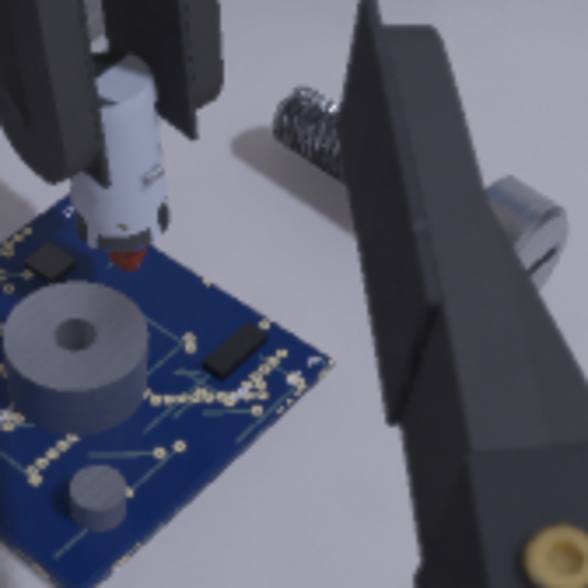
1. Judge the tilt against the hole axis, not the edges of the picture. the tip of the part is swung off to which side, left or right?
right
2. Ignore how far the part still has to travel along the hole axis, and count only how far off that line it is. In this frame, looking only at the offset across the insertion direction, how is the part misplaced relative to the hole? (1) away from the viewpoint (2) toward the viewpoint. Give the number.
1
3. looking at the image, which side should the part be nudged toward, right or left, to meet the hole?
left
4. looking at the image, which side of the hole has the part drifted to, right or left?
right
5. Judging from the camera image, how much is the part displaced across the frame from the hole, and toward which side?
7.2 mm toward the right
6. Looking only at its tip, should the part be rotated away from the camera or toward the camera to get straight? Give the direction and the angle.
Away from the camera, 3.0°
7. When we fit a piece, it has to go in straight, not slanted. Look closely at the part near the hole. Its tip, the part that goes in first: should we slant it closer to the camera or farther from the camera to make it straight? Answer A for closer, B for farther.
B
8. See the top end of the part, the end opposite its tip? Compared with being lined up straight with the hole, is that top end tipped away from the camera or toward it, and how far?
Away from the camera, 3.0 degrees.
